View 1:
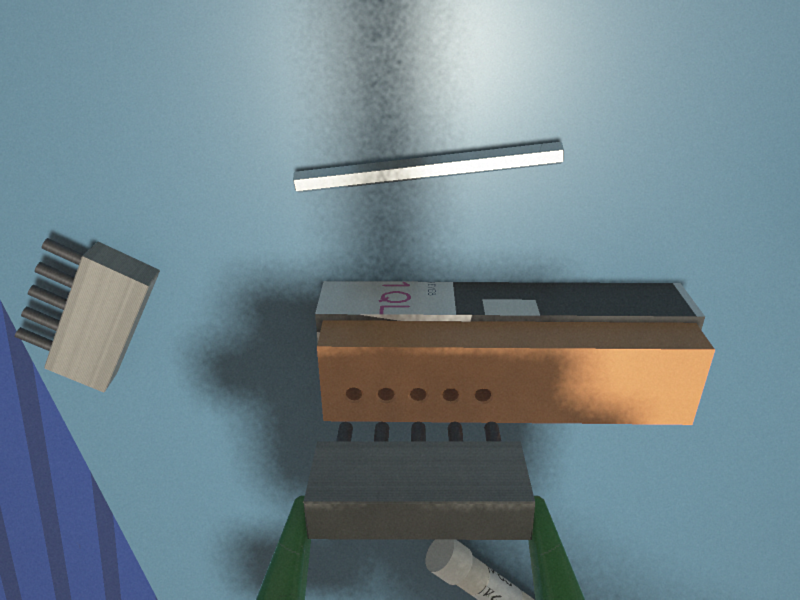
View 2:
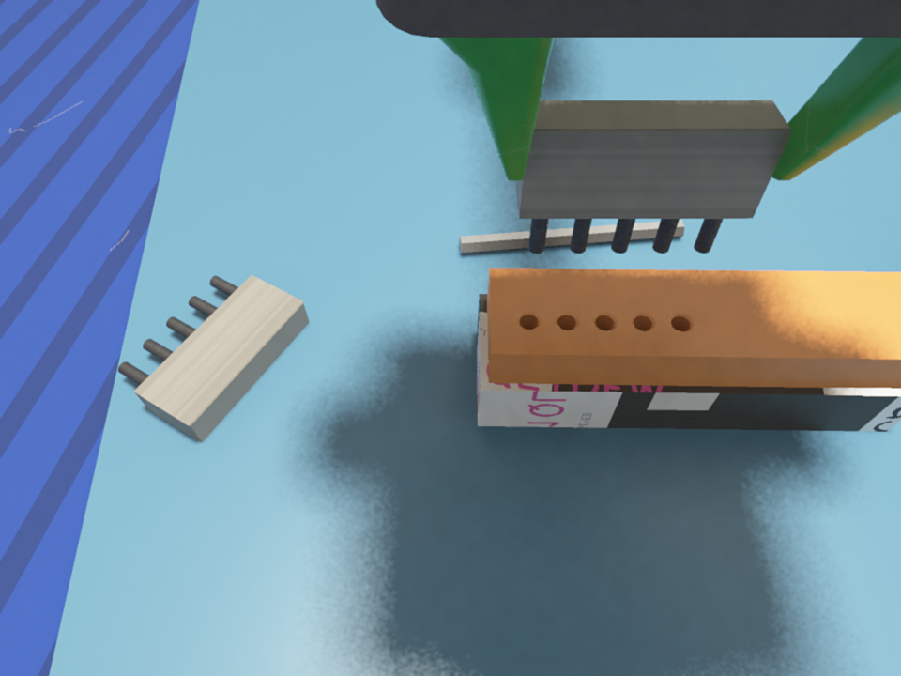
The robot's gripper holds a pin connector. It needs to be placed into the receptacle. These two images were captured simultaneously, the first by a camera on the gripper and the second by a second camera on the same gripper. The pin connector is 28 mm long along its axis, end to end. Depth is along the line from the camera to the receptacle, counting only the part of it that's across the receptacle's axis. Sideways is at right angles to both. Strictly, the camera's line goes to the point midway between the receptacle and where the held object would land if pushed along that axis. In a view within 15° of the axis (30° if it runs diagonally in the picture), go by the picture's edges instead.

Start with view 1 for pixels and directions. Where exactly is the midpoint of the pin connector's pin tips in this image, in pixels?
(418, 427)
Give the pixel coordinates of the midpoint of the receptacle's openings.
(418, 395)
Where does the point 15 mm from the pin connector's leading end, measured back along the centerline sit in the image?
(418, 472)
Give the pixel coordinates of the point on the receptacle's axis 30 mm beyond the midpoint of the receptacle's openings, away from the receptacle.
(419, 488)
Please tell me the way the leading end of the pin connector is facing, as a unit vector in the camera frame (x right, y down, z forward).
[0.02, -0.42, 0.91]
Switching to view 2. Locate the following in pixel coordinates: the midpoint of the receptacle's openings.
(605, 321)
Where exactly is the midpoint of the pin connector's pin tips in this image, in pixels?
(619, 248)
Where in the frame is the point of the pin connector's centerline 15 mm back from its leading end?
(636, 183)
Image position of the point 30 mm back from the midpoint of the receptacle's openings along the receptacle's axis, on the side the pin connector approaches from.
(640, 218)
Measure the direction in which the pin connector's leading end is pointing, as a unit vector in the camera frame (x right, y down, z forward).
[0.00, 0.65, 0.76]
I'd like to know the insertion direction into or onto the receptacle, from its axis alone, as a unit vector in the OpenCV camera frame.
[0.00, 0.57, 0.82]
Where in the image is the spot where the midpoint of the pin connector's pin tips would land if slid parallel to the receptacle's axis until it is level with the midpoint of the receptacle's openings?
(601, 302)
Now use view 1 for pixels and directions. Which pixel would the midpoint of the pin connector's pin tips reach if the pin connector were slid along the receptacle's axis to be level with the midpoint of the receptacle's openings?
(418, 379)
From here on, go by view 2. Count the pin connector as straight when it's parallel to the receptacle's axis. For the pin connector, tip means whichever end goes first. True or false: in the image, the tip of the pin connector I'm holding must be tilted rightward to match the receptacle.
False
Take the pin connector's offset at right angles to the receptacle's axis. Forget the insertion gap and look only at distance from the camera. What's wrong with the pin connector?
Too far from the camera.
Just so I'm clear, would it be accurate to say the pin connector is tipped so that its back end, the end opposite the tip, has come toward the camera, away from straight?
No
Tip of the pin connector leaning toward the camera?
Yes
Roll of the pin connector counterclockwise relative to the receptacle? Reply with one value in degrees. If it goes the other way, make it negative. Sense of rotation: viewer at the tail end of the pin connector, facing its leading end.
1
